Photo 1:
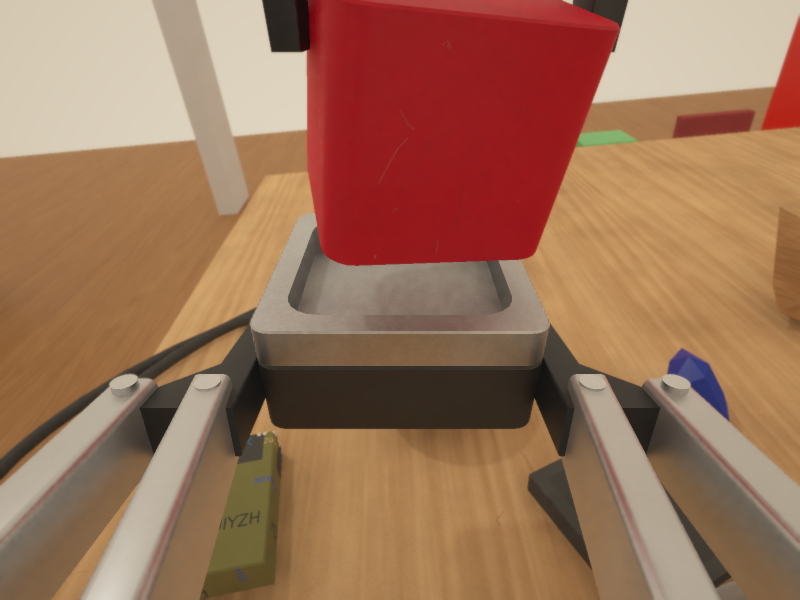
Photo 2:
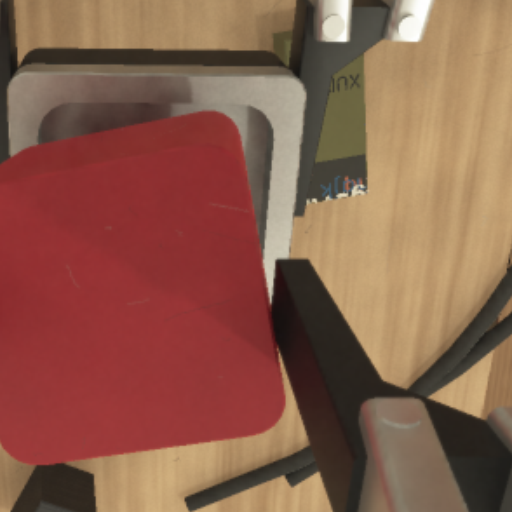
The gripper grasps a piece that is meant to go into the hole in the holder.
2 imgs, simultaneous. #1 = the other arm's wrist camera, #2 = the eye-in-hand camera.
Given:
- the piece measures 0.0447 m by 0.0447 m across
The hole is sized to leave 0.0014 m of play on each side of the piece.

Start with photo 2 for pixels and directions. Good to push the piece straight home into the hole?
No. Tilt the piece's back end 6° right and 9° away from the camera, pivoting on its leading end. Turn it 13° clockwise, as seen from its back end. Shift the piece 3.0 mm right. Then push it straight in.

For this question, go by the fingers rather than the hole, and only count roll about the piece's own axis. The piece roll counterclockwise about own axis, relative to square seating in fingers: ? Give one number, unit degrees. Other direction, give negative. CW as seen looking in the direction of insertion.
13
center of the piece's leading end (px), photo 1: (413, 204)
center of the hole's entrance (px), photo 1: (400, 259)
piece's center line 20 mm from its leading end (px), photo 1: (427, 115)
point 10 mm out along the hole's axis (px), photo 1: (400, 220)
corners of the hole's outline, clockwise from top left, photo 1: (316, 220), (483, 220), (519, 314), (280, 314)
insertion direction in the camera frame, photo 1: [0.00, 0.84, 0.54]
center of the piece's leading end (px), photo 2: (141, 242)
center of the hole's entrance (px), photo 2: (154, 215)
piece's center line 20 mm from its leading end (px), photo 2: (129, 272)
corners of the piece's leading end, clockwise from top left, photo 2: (3, 151), (235, 104), (275, 329), (58, 364)
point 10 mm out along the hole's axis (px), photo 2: (156, 234)
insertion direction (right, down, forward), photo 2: [-0.02, -0.42, 0.91]
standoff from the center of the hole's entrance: 13.8 mm
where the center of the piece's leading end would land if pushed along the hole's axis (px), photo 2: (139, 215)
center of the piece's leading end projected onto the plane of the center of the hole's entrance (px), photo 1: (412, 259)
